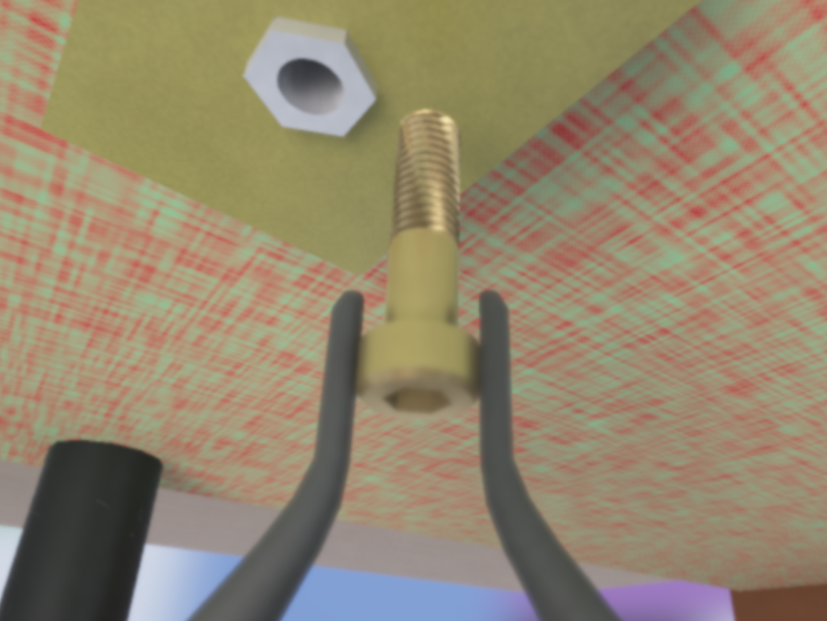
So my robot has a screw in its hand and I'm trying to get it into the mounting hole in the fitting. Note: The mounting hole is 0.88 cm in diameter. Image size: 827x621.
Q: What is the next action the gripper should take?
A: Move the screw 16 mm left and 4 mm to the far side. Then guide it straight in.
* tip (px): (429, 133)
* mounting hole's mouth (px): (310, 88)
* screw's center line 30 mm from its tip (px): (420, 342)
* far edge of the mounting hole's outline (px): (309, 113)
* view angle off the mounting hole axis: 41°
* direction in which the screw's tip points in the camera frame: [0.00, -0.90, 0.44]
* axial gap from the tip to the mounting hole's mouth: 8 mm
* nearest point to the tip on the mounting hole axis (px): (301, 132)
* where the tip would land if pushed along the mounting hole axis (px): (432, 88)
